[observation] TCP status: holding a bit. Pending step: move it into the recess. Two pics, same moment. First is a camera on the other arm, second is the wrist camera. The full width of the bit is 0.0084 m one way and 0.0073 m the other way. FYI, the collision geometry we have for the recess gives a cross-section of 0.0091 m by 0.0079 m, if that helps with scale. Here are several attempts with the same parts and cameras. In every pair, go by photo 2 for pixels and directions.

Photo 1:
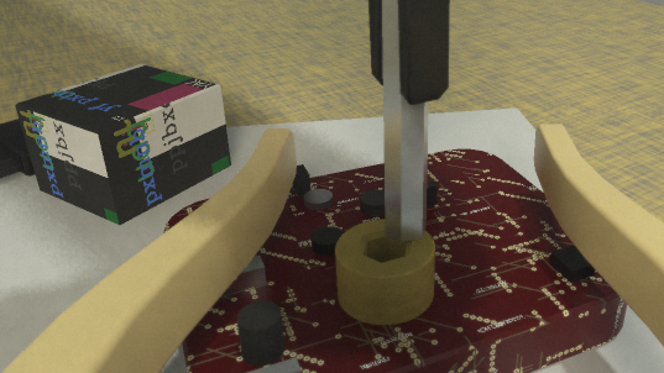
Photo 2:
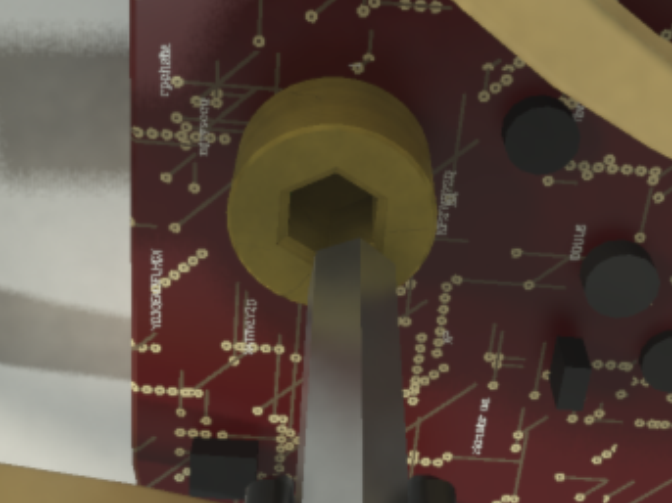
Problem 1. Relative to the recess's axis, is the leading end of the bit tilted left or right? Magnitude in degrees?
0°
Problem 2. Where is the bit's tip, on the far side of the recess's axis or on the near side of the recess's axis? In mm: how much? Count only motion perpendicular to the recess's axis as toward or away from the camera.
5.3 mm to the far side
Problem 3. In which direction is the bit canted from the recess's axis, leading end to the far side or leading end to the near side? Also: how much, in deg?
0°
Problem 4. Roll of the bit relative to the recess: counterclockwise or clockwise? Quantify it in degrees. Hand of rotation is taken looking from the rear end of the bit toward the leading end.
6° clockwise
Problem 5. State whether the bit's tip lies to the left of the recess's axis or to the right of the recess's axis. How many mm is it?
1.8 mm right
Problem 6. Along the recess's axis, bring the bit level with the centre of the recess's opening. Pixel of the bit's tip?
(351, 272)
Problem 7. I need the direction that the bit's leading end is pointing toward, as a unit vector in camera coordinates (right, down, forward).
[0.00, -0.46, 0.89]

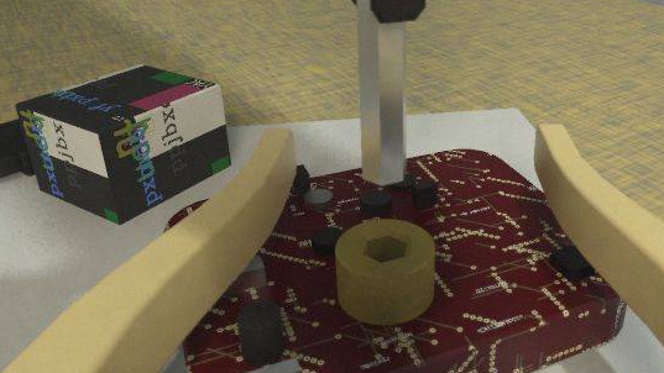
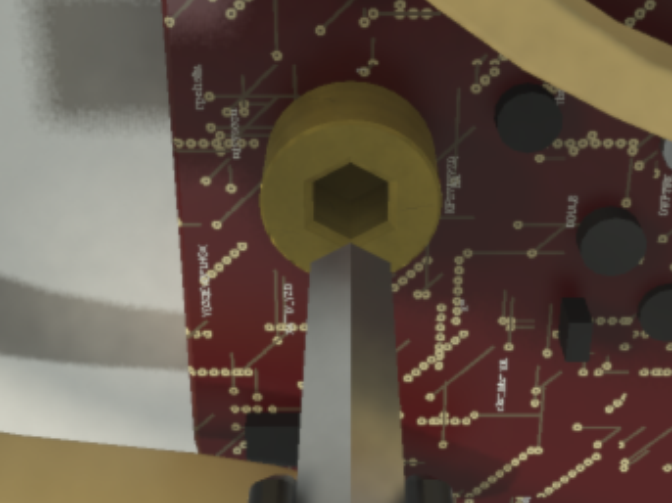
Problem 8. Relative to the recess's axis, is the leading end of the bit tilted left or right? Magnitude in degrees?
0°
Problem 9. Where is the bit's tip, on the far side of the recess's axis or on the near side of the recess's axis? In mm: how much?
0.0 mm
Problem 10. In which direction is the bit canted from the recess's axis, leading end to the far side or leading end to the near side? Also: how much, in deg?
0°
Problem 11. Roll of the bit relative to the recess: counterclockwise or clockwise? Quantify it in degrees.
0°
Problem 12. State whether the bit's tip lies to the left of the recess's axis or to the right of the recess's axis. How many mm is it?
0.0 mm
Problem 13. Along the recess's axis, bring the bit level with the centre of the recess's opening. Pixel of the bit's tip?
(350, 205)
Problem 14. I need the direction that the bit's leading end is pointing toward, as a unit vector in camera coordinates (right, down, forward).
[0.00, -0.44, 0.90]

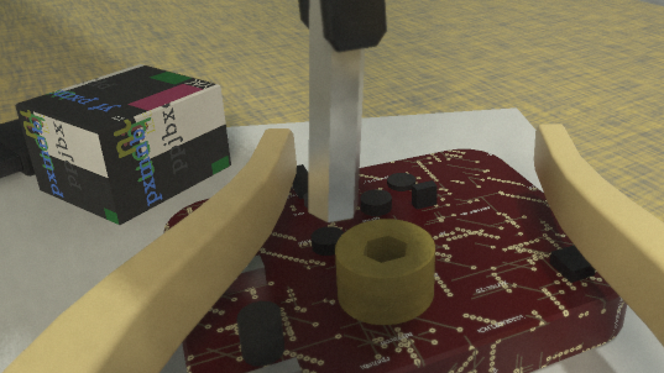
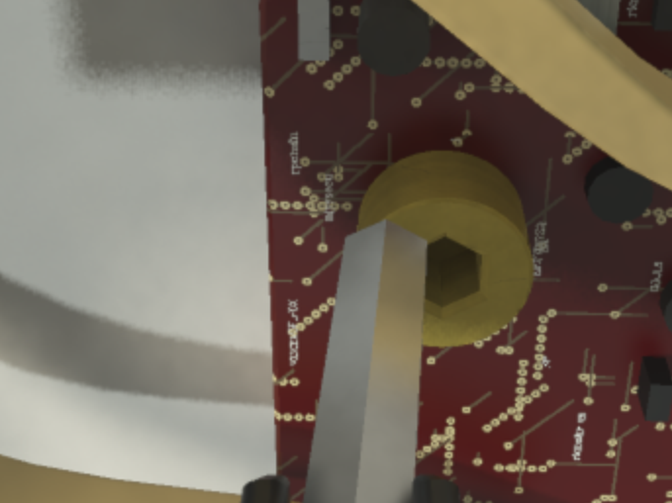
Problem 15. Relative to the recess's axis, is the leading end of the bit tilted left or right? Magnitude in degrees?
3° right
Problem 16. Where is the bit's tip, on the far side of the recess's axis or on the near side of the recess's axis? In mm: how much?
11.9 mm to the near side
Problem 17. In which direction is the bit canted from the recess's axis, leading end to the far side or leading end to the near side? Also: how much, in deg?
3° to the near side
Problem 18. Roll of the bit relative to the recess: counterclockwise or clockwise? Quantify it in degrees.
0°
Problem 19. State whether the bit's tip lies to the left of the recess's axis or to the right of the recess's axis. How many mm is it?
5.6 mm left
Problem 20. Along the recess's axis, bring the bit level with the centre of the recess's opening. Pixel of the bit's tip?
(387, 180)
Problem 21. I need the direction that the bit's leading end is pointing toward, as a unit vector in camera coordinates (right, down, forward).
[0.09, -0.52, 0.85]

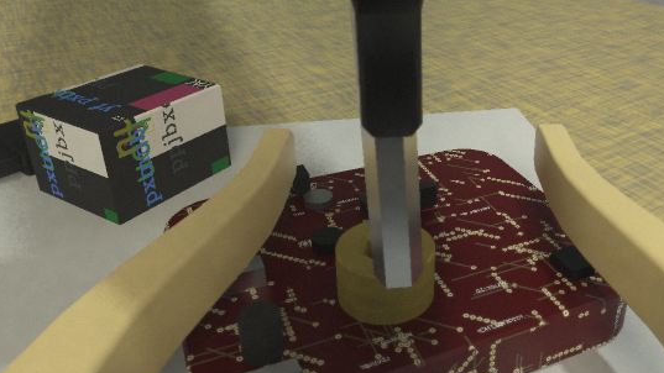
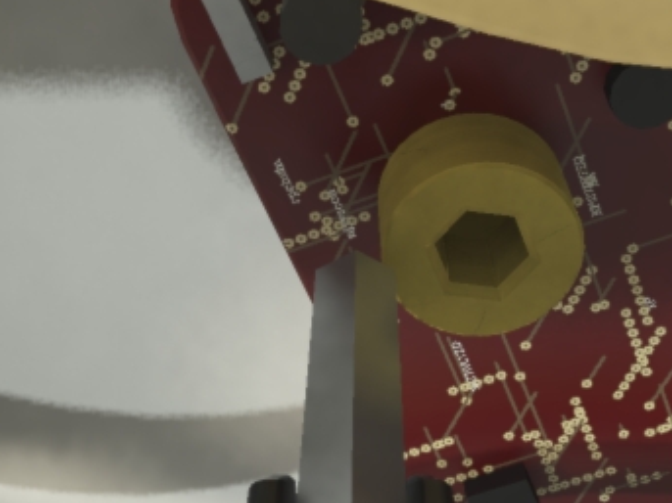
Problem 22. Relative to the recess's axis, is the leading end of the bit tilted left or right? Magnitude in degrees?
1° right
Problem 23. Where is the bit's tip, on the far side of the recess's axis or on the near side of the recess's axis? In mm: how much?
0.7 mm to the far side
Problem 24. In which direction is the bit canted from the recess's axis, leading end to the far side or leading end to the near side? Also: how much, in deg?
3° to the far side
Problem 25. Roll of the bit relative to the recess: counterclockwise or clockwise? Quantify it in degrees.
22° clockwise
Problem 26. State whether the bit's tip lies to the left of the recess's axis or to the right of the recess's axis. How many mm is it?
12.1 mm left
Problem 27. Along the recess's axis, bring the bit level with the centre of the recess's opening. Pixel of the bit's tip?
(355, 276)
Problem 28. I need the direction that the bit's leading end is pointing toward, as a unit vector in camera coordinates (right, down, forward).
[0.01, -0.41, 0.91]
